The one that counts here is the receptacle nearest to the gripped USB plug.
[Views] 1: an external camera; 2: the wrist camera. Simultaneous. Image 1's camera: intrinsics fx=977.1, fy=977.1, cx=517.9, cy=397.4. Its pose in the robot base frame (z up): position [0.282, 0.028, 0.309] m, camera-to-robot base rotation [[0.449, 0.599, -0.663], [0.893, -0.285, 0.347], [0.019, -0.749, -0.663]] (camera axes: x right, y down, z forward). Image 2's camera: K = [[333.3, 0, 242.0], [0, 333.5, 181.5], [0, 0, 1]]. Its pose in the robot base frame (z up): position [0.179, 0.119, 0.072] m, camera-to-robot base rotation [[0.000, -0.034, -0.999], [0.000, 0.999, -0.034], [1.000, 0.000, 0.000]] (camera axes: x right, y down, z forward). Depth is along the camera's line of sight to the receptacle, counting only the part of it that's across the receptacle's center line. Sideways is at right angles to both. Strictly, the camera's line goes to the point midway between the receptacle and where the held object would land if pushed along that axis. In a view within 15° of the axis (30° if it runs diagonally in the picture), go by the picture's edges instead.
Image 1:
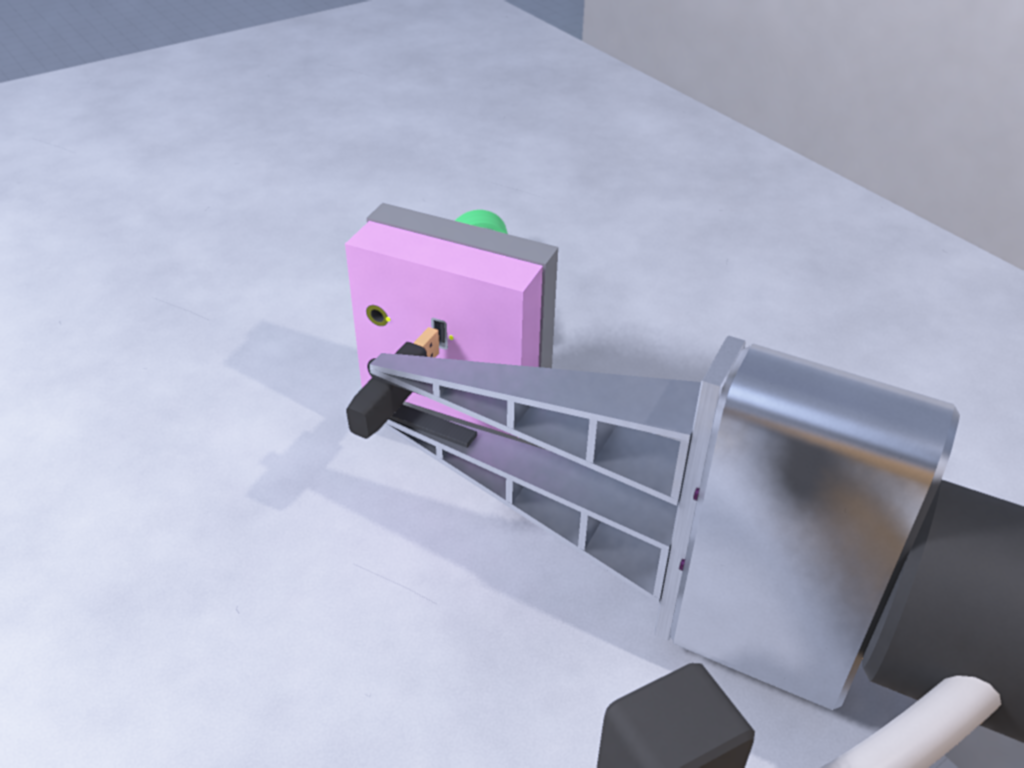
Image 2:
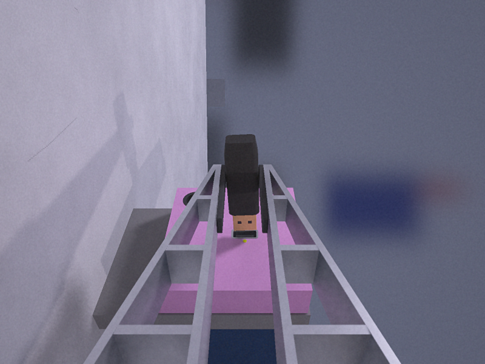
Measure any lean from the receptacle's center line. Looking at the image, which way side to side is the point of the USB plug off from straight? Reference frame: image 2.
Right
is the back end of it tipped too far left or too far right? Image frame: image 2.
left
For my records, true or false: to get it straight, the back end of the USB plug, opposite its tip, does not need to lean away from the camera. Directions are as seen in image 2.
True
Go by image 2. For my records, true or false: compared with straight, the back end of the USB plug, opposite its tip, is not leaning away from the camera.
False
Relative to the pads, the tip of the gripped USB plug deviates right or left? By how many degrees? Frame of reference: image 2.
right, 3°
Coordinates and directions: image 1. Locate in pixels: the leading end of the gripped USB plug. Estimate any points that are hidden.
(434, 340)
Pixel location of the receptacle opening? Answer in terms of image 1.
(439, 333)
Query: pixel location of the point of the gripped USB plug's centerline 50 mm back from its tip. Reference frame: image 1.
(359, 420)
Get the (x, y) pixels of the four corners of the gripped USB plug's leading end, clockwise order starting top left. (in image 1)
(428, 326), (438, 329), (440, 353), (430, 349)
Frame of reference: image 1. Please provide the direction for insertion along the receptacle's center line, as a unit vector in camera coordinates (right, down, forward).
[0.40, -0.60, 0.69]
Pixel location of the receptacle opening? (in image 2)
(244, 233)
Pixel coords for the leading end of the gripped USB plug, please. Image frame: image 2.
(245, 227)
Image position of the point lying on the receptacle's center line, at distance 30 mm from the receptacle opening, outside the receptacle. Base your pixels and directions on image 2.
(245, 190)
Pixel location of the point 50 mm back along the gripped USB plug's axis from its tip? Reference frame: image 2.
(240, 142)
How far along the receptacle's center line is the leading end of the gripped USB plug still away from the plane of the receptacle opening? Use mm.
4.6 mm
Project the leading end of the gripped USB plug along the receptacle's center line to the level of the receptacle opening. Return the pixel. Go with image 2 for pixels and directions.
(245, 233)
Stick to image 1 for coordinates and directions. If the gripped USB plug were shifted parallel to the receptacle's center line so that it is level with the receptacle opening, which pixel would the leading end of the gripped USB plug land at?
(439, 333)
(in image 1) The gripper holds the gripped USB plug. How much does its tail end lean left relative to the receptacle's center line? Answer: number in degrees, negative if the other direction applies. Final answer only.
2
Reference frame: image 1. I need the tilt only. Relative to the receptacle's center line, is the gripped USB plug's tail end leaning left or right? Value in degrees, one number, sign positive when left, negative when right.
2
